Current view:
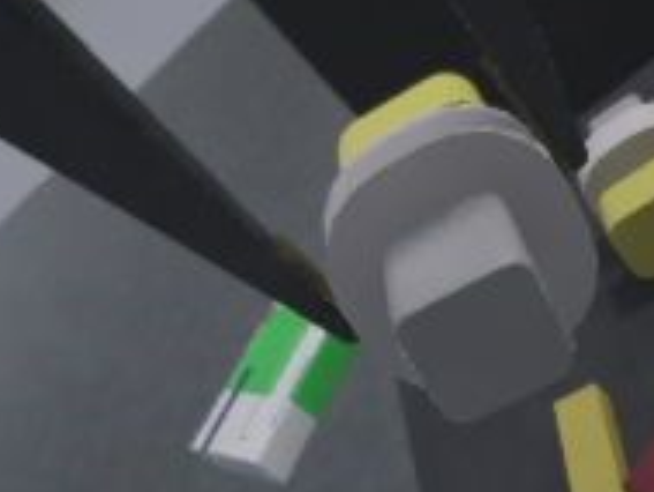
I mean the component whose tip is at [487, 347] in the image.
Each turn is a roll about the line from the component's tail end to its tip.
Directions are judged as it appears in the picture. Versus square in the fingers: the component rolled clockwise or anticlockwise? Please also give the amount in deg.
clockwise, 11°
